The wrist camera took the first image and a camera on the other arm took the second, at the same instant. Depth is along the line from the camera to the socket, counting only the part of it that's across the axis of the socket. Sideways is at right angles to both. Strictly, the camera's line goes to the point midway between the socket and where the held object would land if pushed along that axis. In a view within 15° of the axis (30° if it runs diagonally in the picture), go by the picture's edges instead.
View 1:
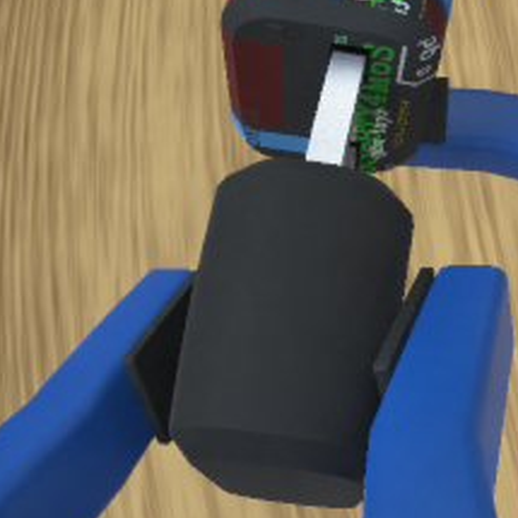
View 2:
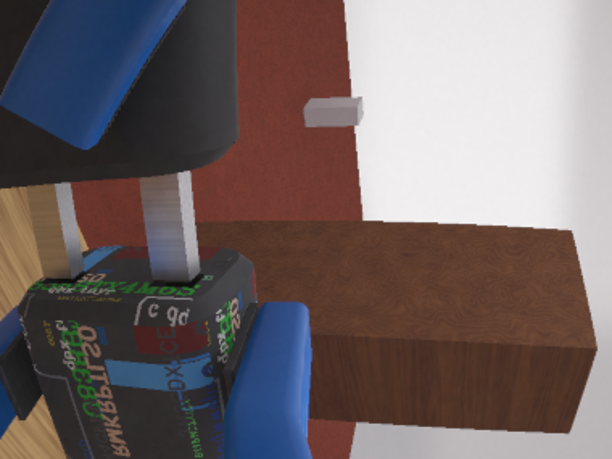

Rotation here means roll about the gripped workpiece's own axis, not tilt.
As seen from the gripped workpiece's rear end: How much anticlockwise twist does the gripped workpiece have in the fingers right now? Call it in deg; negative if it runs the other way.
-22
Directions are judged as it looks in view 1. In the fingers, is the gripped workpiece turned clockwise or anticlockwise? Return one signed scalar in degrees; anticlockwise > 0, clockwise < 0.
-22
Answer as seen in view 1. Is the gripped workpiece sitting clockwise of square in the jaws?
Yes
